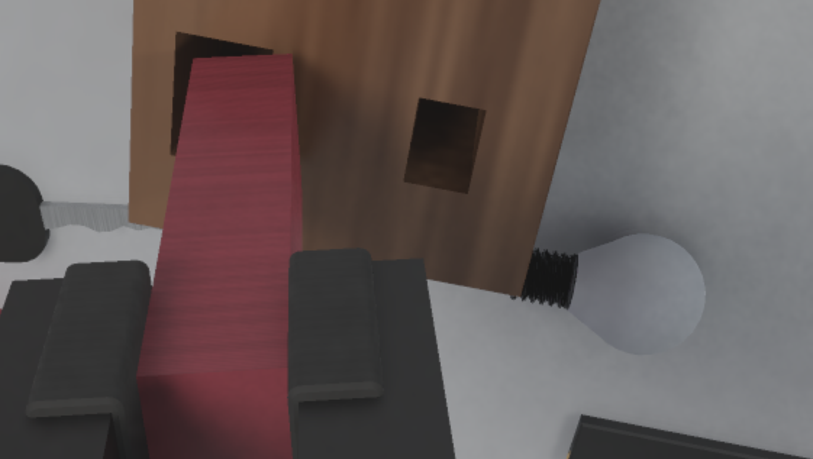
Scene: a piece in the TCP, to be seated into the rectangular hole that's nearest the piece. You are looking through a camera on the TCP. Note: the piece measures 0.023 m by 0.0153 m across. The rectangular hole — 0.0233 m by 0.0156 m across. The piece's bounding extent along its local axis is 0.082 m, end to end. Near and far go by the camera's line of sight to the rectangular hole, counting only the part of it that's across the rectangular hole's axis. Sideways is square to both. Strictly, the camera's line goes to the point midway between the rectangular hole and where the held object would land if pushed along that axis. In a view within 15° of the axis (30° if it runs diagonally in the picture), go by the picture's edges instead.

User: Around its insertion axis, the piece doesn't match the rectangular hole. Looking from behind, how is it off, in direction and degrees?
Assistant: Counter-clockwise by 10.1°

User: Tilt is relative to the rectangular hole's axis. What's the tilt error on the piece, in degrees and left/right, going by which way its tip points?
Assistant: 7.3° left

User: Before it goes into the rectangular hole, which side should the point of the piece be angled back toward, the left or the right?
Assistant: It should be angled back toward the right.

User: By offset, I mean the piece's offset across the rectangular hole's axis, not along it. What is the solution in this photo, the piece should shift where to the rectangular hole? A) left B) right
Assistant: A

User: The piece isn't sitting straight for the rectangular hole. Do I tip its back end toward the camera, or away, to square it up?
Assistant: Away
